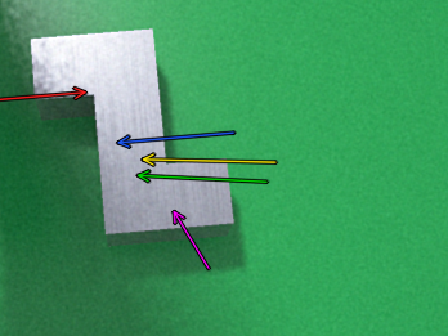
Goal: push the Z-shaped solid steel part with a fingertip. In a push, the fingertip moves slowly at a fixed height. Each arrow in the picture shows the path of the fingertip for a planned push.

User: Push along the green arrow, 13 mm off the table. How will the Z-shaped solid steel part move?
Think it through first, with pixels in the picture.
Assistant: The push goes from (266, 181) to (138, 175).
In the picture, it goes mostly left.
The center of mass is at (129, 138).
The push's line passes below the center of mass.
Pushing left, below the center of mass, turns it clockwise.
Answer: It slides, and turns clockwise by about 15° (seen from above).
